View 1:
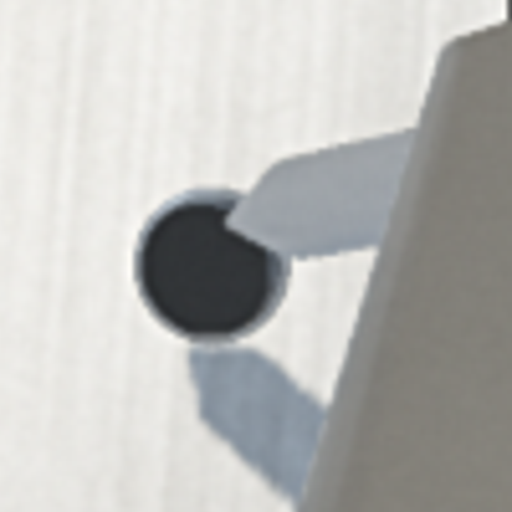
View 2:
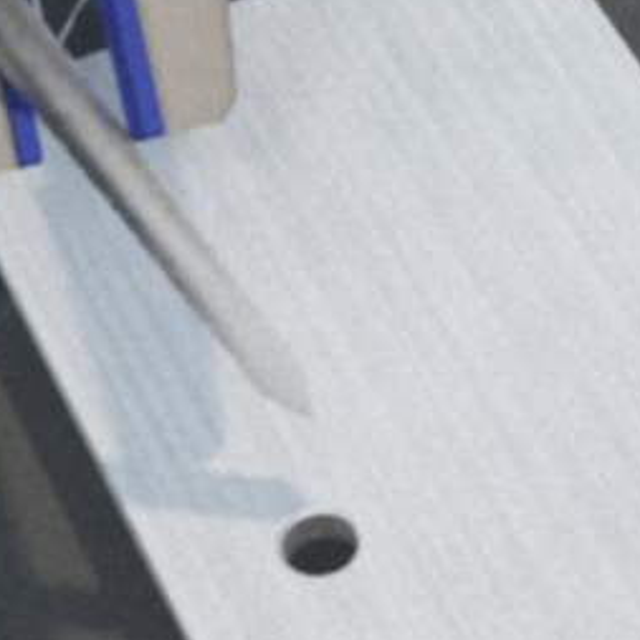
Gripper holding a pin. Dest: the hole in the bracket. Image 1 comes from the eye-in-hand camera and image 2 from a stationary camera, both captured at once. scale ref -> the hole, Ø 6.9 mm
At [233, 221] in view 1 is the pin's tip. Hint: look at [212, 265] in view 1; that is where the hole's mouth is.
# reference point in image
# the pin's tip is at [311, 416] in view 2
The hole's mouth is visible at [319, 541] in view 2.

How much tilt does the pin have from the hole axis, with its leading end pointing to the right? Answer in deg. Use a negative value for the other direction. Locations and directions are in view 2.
16

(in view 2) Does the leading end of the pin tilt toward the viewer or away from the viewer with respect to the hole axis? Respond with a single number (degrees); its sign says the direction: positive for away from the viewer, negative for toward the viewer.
4

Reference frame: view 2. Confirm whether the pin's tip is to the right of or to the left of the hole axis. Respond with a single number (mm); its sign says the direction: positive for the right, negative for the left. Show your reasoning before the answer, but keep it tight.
Leading end at [311, 416], hole at [319, 541]
Gap along the axis ≈ 16.6 mm
Pushed straight in, it lands at [334, 535]
Its miss has a component of 15.6 px to the right
Scale that way ≈ 11.58 px/mm
Offset = 15.6 / 11.58 = 1.3 mm
Final answer: 1.3

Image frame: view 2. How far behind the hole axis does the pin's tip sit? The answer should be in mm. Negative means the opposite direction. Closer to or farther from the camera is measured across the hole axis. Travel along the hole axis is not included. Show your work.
Leading end at [311, 416], hole at [319, 541]
Gap along the axis ≈ 16.6 mm
Pushed straight in, it lands at [334, 535]
Its miss has a component of 2.9 px away from the viewer
Scale that way ≈ 9.17 px/mm
Offset = 2.9 / 9.17 = 0.3 mm
Final answer: 0.3
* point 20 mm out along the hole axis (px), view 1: [275, 215]
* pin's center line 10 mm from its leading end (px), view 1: [334, 200]
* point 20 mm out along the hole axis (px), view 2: [291, 397]
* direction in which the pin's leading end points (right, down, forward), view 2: [0.31, 0.53, 0.79]
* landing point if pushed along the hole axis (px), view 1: [184, 262]

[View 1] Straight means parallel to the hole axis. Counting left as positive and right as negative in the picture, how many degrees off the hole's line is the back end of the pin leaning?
-17°

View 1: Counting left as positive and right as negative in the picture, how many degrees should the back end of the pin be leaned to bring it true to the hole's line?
17°

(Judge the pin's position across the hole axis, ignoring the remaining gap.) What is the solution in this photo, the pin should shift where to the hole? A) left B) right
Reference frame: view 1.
B

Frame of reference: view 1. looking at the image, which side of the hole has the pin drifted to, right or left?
left
